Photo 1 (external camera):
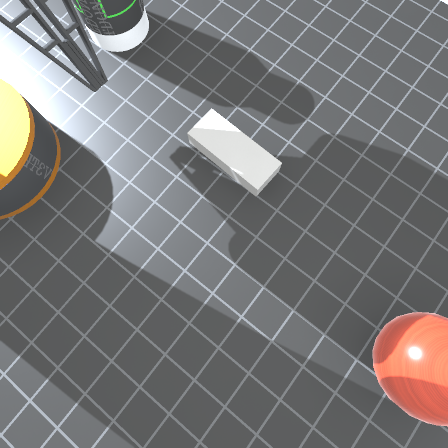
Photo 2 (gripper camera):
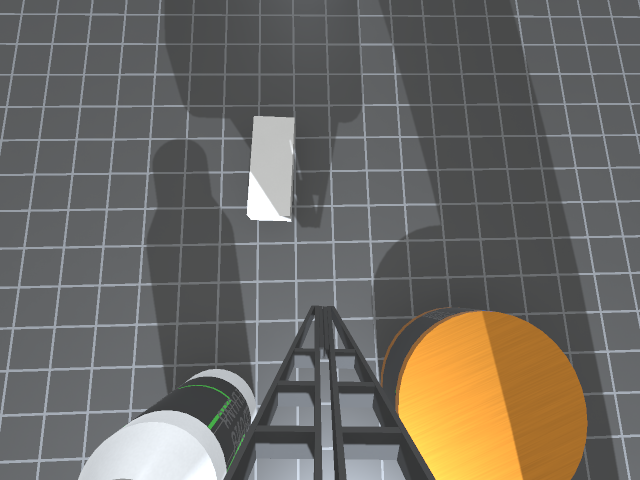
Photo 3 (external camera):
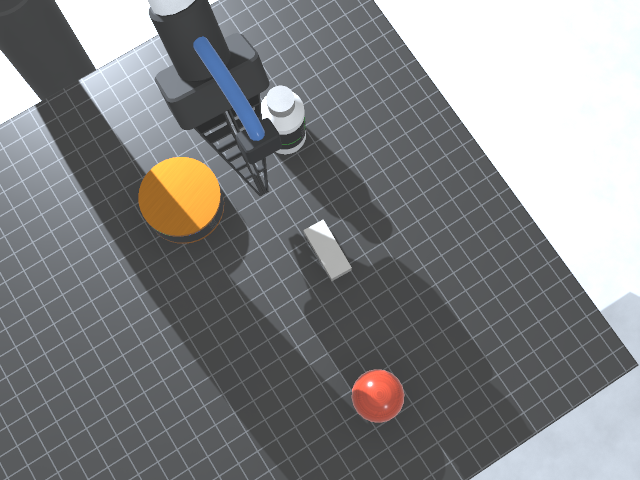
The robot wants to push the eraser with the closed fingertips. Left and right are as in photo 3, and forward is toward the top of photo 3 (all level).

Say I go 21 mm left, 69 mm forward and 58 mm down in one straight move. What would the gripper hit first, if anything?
The table
